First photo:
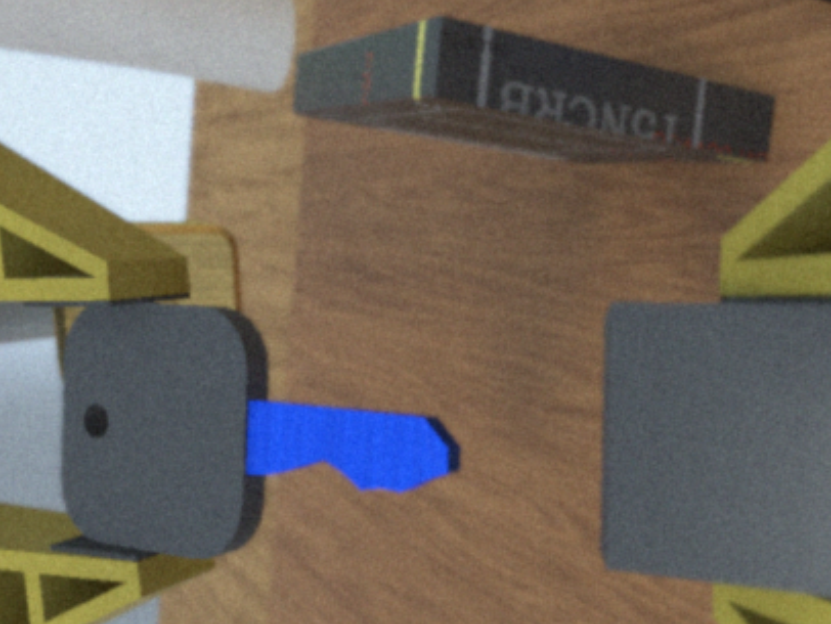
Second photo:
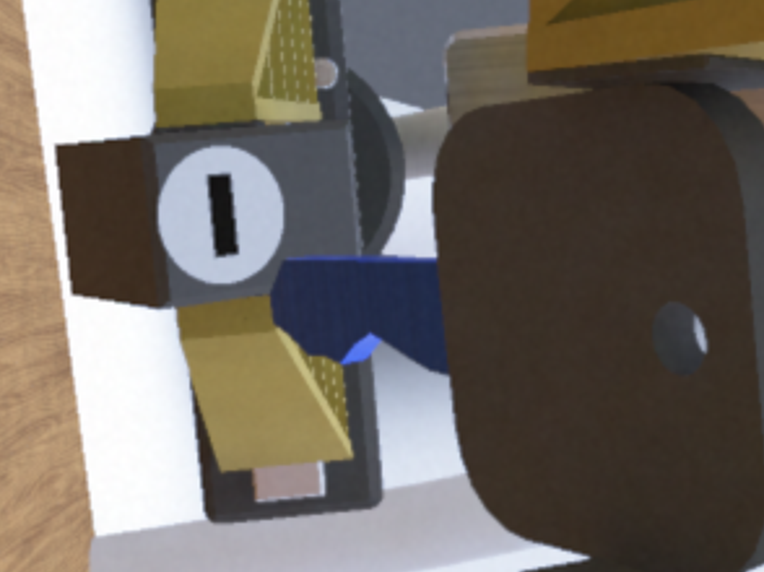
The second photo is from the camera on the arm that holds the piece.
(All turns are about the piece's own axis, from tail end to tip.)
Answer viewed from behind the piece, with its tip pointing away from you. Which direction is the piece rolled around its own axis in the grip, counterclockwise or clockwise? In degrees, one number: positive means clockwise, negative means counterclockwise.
-7
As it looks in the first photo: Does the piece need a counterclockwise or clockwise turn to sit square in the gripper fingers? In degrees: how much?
Counterclockwise, 7°
